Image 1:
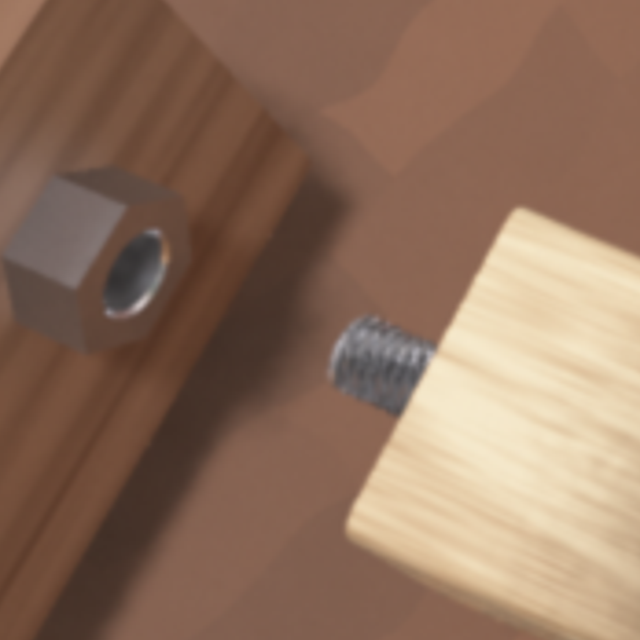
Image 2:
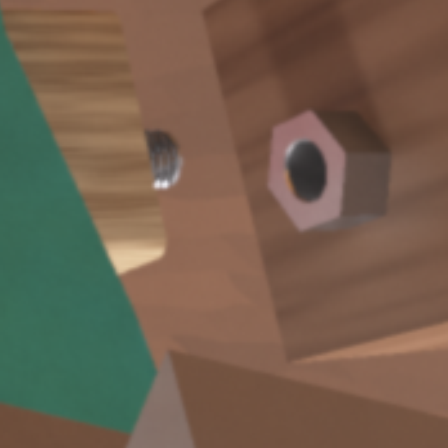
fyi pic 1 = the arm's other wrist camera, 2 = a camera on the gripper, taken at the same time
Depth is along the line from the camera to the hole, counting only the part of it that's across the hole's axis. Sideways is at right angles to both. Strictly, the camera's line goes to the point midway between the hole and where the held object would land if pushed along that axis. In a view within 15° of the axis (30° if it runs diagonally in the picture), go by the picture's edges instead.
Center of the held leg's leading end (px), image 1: (351, 351)
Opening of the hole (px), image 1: (136, 273)
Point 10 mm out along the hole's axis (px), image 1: (219, 310)
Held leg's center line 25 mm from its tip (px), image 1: (577, 450)
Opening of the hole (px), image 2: (305, 170)
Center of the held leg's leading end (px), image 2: (165, 158)
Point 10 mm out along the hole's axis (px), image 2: (251, 171)
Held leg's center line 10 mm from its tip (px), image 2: (106, 158)
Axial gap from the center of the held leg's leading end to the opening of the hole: 23.3 mm
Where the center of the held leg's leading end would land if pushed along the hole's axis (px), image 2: (293, 157)
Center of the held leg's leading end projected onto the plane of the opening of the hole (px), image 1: (156, 265)
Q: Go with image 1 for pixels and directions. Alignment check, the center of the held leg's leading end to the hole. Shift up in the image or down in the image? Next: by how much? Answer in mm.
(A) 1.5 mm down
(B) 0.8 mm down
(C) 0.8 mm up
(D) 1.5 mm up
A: A
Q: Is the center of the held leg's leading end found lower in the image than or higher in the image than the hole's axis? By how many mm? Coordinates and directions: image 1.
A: Higher, 1.5 mm
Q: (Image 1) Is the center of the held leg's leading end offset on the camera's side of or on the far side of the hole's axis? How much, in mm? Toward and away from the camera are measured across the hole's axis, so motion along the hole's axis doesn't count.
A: Far side, 2.7 mm
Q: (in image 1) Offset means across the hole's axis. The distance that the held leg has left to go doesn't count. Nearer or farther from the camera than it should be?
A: farther
